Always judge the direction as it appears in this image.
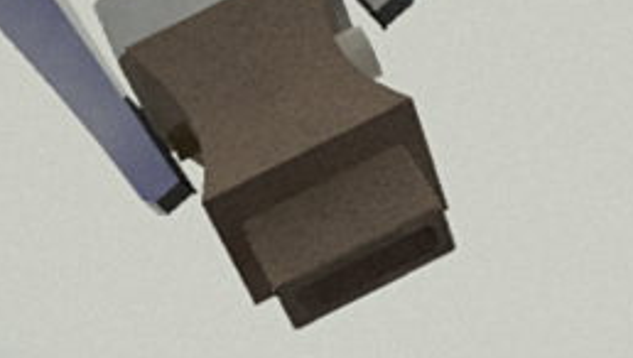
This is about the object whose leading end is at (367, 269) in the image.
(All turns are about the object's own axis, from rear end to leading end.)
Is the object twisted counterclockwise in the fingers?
No
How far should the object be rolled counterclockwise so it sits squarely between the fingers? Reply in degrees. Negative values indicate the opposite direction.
14
